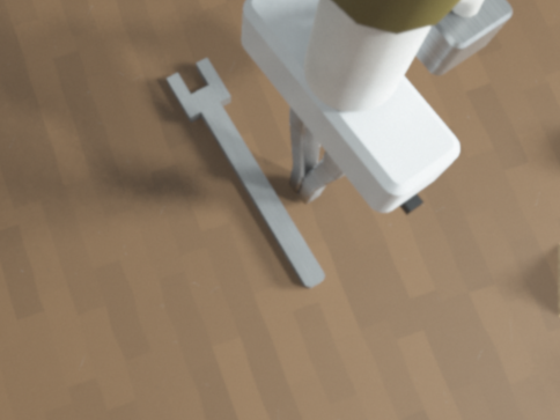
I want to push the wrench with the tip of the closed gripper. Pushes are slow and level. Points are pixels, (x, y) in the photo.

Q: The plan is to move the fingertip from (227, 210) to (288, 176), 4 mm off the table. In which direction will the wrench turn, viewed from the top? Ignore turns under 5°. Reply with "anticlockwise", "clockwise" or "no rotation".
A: anticlockwise
